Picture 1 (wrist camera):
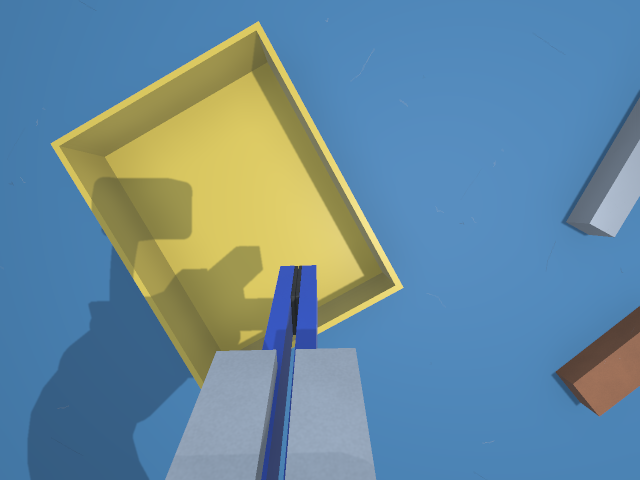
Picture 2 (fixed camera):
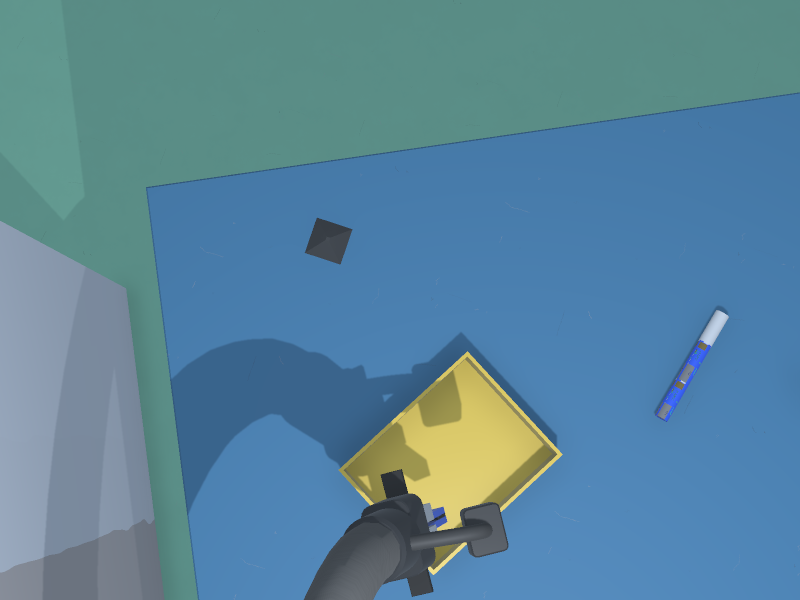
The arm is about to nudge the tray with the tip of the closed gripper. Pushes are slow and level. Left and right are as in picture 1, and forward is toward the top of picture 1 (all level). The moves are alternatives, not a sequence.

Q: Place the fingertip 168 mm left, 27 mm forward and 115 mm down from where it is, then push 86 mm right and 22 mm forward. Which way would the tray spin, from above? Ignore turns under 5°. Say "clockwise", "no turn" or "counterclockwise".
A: clockwise

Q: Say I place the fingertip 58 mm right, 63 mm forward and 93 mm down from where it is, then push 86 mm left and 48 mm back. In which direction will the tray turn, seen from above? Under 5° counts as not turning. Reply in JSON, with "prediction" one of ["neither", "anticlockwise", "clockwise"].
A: {"prediction": "clockwise"}

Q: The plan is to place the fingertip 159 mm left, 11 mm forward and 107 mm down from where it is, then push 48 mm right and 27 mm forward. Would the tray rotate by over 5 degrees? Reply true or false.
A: true

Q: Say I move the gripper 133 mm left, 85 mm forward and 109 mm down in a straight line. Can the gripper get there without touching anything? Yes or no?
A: No

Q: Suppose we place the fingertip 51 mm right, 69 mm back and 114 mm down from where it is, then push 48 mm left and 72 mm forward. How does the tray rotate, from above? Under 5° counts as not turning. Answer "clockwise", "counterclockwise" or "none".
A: counterclockwise

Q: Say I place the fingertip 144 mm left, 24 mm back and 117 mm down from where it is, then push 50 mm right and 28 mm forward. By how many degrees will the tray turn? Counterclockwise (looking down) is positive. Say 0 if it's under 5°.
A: 0

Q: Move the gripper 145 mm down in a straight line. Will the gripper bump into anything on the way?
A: Yes

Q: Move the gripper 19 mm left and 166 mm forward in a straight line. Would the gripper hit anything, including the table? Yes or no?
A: No

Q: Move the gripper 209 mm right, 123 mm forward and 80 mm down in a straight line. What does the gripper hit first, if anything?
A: Nothing
